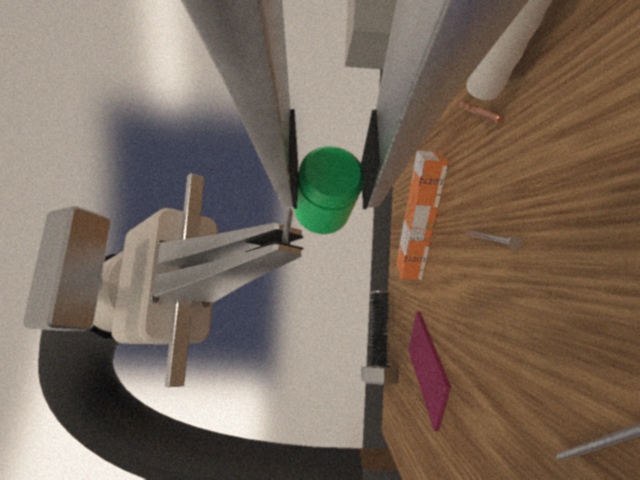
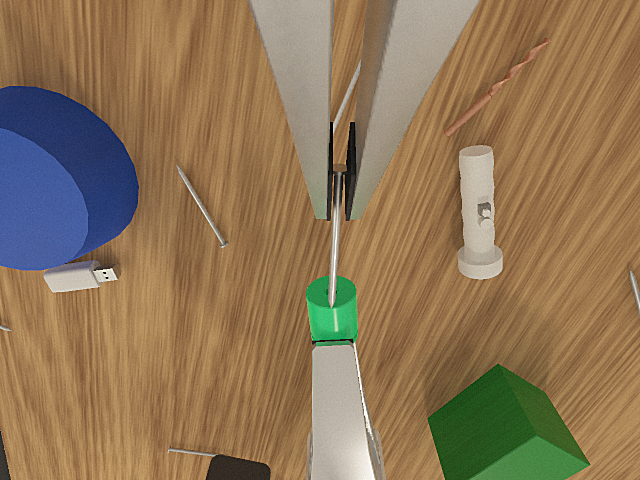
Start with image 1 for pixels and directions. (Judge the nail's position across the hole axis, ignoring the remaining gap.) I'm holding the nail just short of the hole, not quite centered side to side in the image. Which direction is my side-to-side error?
Leftward.
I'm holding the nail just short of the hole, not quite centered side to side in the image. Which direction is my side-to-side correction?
Rightward.
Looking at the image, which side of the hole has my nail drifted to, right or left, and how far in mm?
Left, 10 mm
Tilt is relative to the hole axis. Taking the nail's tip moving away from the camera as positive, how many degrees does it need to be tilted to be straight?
6°
